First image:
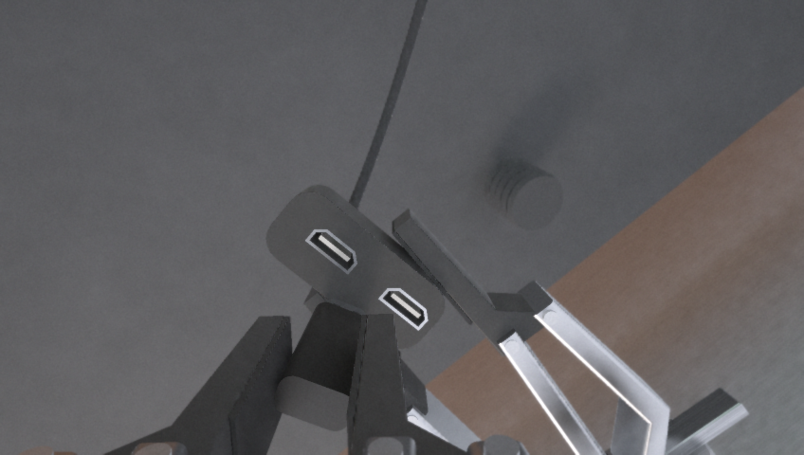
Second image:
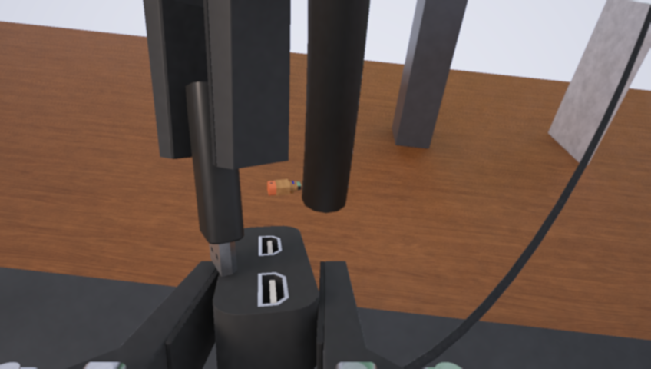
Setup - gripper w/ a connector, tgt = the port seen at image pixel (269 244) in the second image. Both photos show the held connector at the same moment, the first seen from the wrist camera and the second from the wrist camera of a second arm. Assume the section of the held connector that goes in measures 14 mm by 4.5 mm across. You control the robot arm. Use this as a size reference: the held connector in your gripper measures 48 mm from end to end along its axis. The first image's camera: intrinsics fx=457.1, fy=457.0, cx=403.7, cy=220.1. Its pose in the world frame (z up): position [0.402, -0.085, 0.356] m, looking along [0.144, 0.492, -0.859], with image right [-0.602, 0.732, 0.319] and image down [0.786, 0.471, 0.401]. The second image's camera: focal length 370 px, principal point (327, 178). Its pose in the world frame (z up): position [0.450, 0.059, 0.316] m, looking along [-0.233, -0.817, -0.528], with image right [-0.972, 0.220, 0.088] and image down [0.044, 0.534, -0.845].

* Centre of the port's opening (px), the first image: (333, 249)
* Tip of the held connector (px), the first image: (345, 309)
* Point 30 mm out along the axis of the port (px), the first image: (318, 282)
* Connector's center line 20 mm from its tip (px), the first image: (335, 340)
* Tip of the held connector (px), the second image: (224, 266)
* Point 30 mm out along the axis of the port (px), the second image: (267, 149)
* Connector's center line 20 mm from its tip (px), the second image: (217, 193)
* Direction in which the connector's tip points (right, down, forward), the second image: [0.04, 0.98, 0.18]
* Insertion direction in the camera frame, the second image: [0.00, 0.98, 0.19]
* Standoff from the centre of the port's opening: 0.0004 m
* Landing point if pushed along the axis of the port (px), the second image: (224, 267)
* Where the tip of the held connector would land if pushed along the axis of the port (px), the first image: (345, 309)
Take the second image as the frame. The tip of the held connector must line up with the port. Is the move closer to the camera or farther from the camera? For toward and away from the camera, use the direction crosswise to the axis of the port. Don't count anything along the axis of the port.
Farther
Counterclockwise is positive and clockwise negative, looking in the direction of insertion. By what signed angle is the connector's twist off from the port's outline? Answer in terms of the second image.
+18°
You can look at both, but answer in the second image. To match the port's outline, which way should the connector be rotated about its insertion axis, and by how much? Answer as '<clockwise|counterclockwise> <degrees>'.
clockwise 18
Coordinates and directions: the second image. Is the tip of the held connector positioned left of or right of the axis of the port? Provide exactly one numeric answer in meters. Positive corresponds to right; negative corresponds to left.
-0.0132
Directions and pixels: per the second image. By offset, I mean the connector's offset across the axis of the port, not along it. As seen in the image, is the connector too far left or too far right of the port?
Too far left
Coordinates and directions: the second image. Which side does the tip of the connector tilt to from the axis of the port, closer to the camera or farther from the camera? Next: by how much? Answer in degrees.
1° closer
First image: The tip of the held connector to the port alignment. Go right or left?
Left
